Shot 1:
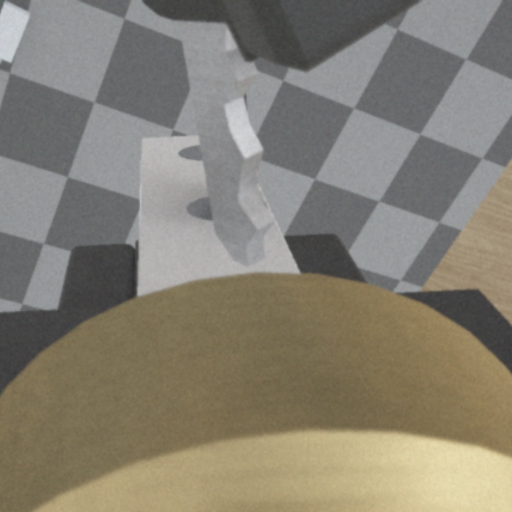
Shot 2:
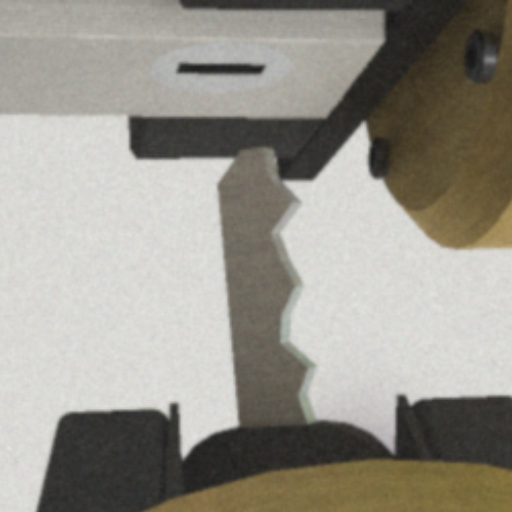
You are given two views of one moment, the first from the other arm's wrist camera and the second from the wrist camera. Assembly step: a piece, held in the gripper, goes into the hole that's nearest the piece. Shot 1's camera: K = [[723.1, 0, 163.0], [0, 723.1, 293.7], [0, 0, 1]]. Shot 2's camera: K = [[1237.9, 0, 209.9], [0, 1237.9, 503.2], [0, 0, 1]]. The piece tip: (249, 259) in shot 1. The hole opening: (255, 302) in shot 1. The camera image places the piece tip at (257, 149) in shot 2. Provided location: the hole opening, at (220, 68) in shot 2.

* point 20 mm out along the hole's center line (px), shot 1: (257, 154)
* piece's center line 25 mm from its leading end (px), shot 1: (219, 54)
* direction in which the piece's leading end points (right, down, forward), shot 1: [0.19, 0.85, 0.50]
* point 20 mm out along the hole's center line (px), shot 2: (228, 262)
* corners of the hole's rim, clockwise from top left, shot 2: (179, 62), (266, 63), (261, 74), (175, 73)
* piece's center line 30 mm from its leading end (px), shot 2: (281, 435)
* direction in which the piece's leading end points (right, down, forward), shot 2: [-0.09, -0.98, -0.15]
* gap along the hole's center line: 7.9 mm
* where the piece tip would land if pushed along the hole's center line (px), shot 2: (254, 74)
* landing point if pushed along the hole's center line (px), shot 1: (248, 316)

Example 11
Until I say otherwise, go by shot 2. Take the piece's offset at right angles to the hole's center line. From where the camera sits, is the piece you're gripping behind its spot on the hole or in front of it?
Behind

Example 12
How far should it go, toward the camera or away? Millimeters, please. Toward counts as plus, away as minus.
+2.1 mm

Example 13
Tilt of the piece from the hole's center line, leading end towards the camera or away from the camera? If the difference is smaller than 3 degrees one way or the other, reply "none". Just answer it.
towards

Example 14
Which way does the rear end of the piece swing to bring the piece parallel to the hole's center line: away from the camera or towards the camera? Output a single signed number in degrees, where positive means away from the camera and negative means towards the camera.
-9.1

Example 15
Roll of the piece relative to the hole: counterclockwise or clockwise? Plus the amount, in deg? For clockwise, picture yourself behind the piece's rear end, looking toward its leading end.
counterclockwise, 34.1 degrees

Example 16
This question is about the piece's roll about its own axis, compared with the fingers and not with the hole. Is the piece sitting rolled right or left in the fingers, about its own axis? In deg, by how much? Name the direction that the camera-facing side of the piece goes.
left, 25.1 degrees

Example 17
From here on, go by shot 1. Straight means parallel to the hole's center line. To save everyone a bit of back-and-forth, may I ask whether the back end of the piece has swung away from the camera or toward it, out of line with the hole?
Toward

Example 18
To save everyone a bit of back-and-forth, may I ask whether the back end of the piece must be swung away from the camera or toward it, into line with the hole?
Away

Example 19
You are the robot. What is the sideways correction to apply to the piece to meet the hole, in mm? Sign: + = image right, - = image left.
+0.9 mm
